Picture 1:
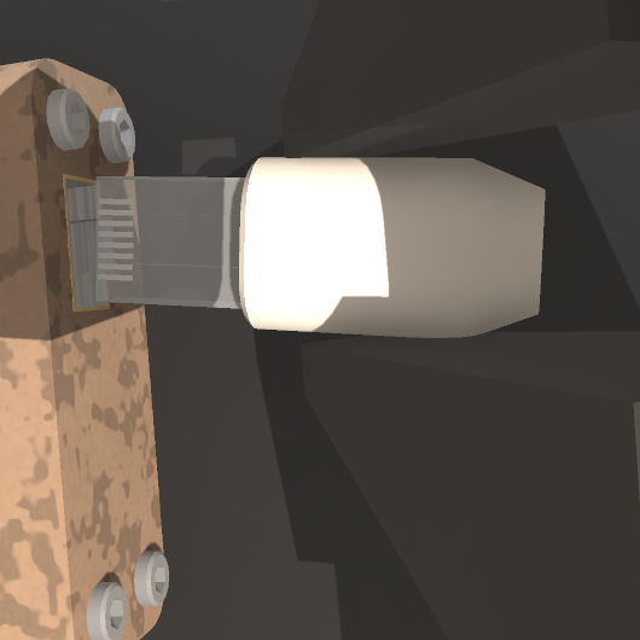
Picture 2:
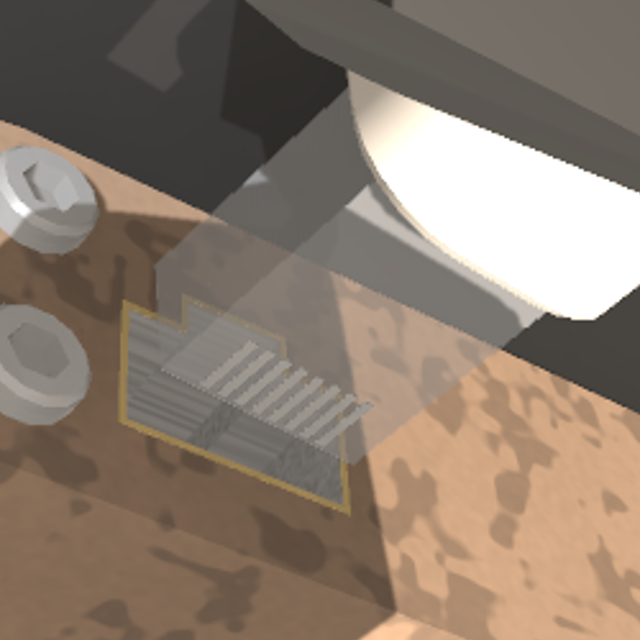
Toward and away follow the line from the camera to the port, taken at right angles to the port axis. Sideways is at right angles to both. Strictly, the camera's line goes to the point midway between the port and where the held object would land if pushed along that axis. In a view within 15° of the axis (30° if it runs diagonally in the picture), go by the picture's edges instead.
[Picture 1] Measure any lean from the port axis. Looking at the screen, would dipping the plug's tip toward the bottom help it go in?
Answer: Yes
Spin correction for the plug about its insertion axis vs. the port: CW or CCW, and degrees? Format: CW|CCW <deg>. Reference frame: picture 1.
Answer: CW 2
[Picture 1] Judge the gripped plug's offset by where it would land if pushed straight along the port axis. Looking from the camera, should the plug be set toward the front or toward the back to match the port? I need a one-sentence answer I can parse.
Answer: It should be set toward the front.
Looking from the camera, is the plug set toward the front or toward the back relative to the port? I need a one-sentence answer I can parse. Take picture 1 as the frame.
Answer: It is set toward the back.
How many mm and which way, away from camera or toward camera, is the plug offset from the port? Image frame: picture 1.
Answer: 0.9 mm away from the camera.
